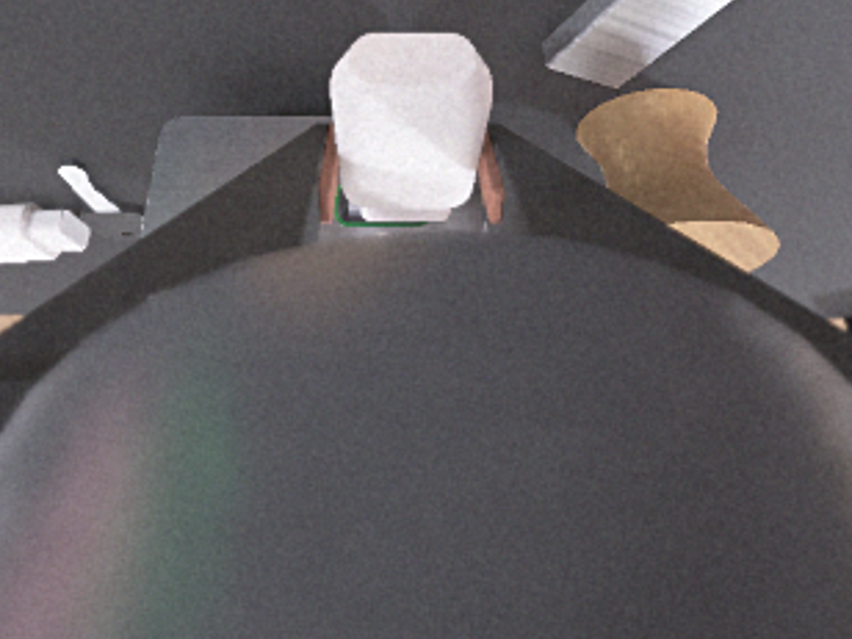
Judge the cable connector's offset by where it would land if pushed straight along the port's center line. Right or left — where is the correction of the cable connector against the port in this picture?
Left

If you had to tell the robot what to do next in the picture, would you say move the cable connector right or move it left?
I'd say move it left.

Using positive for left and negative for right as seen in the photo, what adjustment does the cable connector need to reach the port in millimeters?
+4.0 mm
